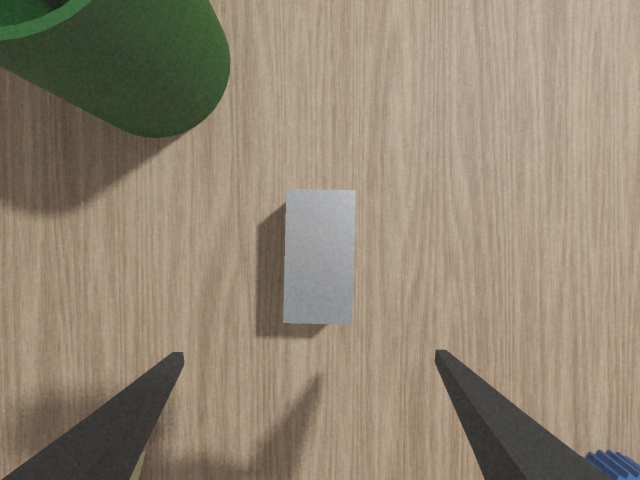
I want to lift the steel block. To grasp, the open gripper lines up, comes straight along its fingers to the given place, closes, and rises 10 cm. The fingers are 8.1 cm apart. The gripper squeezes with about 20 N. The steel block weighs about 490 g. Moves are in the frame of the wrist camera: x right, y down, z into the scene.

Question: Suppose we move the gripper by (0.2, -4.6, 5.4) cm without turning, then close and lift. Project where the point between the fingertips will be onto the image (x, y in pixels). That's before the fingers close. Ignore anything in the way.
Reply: (316, 222)

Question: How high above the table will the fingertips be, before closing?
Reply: 2.2 cm

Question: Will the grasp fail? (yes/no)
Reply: no
